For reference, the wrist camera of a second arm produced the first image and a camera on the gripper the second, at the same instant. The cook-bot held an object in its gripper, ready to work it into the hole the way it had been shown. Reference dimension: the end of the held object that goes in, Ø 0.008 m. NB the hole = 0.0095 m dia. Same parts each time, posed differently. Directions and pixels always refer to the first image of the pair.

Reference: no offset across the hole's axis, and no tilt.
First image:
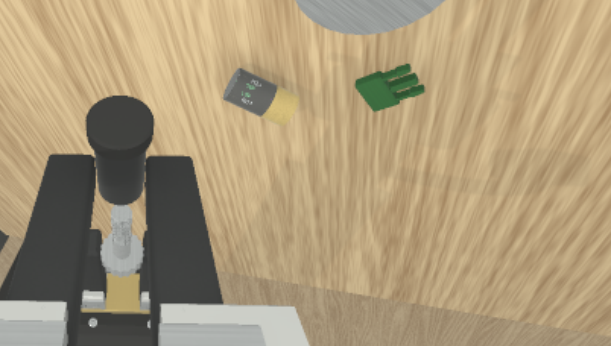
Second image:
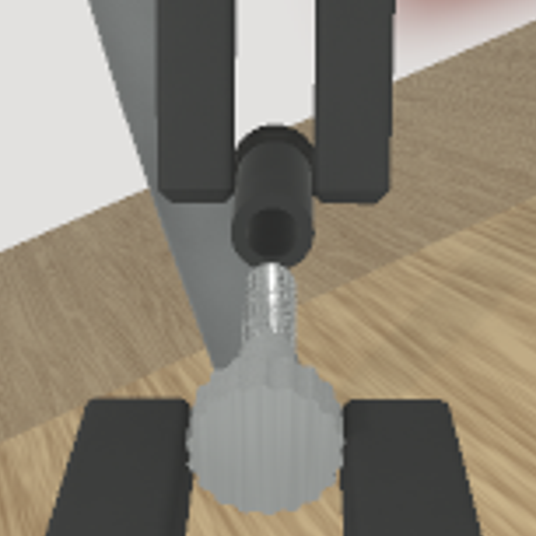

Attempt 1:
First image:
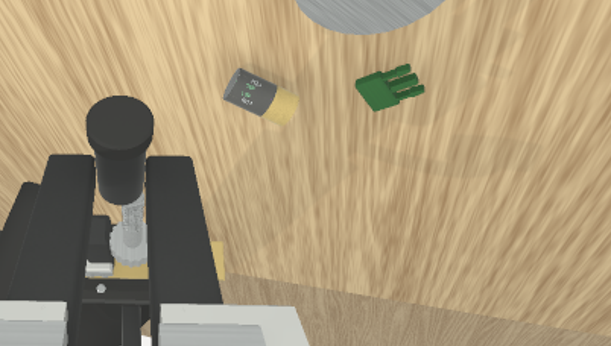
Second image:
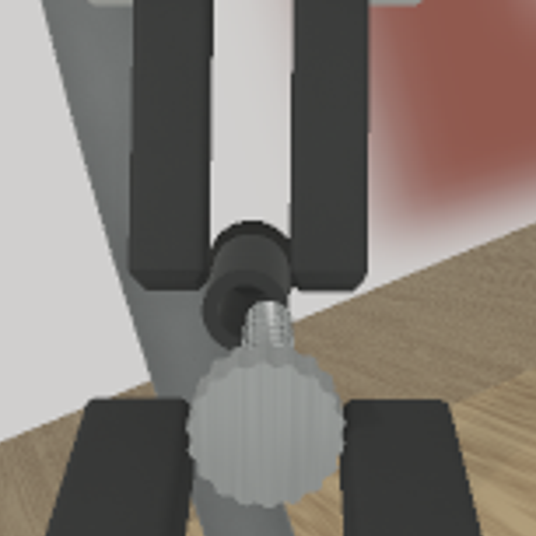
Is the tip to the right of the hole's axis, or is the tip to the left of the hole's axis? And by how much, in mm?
Right, 4.0 mm

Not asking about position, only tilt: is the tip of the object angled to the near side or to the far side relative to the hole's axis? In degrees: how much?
0°
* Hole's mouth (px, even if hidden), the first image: [120, 185]
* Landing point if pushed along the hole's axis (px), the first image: [133, 185]

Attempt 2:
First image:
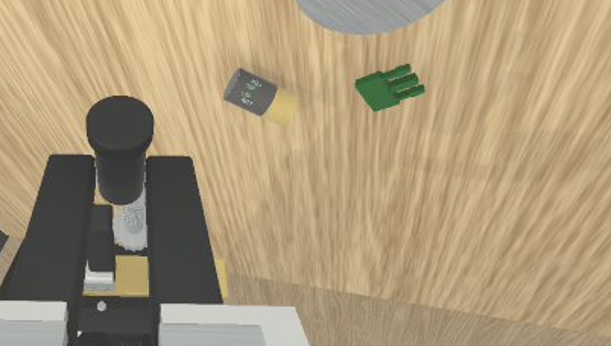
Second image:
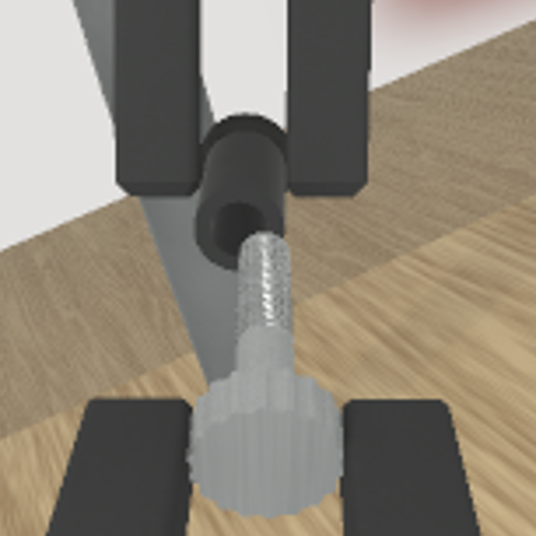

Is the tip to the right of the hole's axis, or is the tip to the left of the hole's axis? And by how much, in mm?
Right, 4.2 mm

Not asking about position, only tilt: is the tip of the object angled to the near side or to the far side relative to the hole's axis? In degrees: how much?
Near side, 9°
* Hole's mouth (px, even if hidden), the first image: [120, 185]
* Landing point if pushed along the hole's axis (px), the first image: [133, 184]
